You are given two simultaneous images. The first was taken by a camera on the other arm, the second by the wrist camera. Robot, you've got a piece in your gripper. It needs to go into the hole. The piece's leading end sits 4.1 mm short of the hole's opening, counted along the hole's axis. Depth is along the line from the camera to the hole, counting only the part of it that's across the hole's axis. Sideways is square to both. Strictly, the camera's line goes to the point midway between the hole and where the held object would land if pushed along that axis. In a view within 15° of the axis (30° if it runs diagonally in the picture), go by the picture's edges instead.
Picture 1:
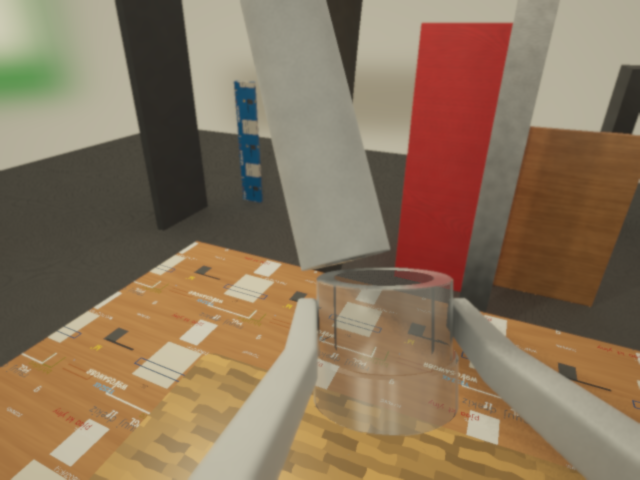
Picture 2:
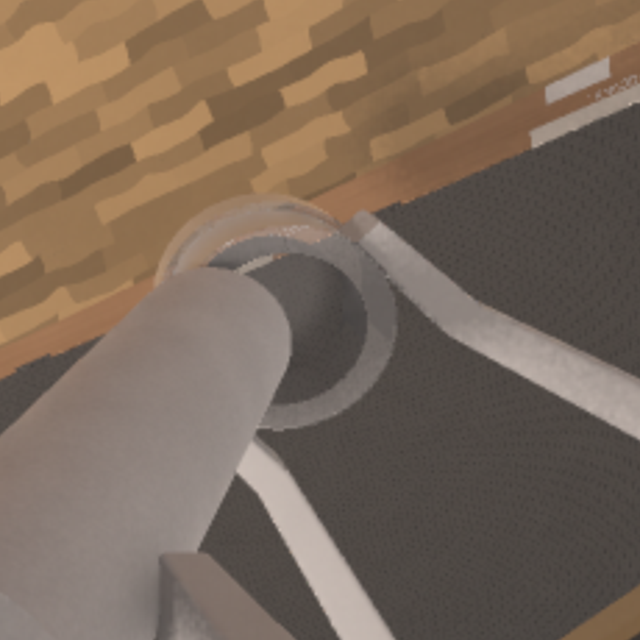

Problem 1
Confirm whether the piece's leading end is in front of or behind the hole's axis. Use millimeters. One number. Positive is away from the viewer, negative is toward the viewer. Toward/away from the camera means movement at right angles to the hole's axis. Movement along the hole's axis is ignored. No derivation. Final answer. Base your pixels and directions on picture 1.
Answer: 7.5
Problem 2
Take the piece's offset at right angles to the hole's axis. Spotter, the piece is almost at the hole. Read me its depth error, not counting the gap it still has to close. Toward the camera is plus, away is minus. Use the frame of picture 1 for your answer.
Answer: -7.5 mm
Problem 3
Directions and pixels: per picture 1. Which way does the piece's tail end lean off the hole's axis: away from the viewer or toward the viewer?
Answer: away
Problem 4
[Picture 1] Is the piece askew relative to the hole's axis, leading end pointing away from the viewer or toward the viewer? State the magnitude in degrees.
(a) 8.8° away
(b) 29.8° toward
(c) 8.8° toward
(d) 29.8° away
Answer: c
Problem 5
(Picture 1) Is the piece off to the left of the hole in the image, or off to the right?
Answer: It's off to the left.
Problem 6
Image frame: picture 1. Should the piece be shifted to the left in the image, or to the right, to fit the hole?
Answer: It should be shifted to the right.
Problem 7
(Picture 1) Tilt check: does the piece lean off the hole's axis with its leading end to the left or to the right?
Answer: right
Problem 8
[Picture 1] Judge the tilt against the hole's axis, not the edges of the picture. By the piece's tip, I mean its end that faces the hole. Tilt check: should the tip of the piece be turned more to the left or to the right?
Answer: left
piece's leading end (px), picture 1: (345, 260)
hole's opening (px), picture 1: (382, 276)
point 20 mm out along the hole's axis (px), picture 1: (382, 210)
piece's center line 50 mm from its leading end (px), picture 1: (310, 116)
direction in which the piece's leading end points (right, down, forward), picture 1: [0.23, 0.97, -0.12]
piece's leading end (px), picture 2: (208, 342)
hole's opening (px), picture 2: (282, 330)
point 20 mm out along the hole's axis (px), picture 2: (300, 357)
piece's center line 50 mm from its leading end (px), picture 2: (147, 426)
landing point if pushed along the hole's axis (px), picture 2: (206, 337)
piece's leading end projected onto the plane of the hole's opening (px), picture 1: (345, 273)
